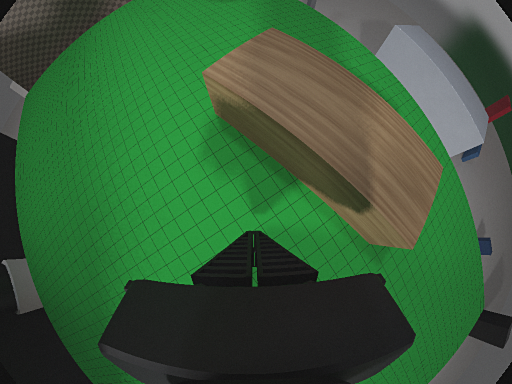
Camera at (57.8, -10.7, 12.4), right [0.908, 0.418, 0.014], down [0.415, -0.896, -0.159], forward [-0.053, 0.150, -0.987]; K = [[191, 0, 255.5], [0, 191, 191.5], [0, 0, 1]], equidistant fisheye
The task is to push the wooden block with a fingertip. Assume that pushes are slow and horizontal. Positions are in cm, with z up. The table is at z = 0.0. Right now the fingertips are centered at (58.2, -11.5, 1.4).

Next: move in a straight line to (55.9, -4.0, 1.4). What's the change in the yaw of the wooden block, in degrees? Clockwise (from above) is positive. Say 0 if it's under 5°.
18
